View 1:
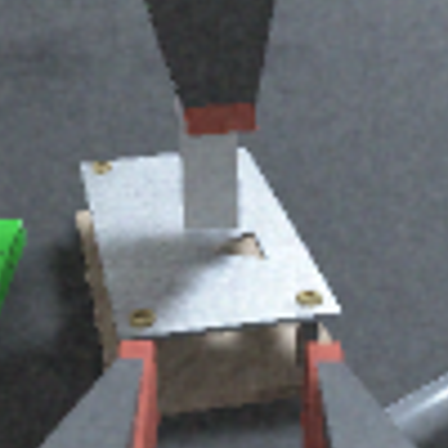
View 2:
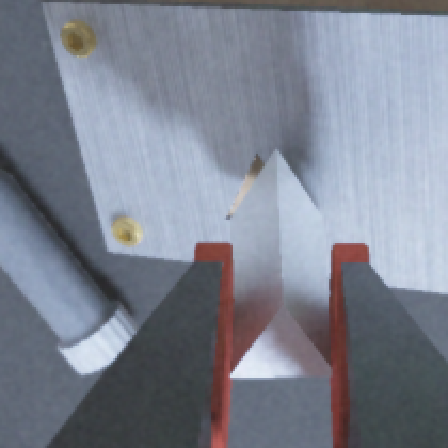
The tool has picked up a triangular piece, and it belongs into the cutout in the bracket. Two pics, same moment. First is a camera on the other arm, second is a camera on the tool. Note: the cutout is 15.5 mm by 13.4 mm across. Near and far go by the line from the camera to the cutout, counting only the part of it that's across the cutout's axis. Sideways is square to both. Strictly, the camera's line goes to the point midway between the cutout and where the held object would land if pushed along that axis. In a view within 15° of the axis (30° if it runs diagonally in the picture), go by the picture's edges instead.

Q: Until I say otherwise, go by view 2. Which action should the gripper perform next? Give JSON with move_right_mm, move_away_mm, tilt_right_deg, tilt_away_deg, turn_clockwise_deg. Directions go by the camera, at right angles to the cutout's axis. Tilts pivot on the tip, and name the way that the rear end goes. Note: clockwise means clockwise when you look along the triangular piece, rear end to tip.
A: {"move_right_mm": -1.1, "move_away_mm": 5.7, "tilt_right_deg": -19, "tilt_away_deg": 11, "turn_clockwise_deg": -7}
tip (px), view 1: (219, 226)
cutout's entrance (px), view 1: (240, 246)
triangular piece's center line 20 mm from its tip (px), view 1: (216, 140)
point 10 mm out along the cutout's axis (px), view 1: (240, 208)
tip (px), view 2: (276, 194)
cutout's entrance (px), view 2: (263, 201)
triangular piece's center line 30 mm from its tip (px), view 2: (281, 318)
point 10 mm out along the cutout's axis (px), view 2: (241, 235)
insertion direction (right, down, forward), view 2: [0.35, -0.64, 0.68]
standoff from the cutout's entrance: 4 mm
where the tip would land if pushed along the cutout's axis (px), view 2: (284, 181)
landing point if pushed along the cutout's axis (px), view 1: (220, 240)
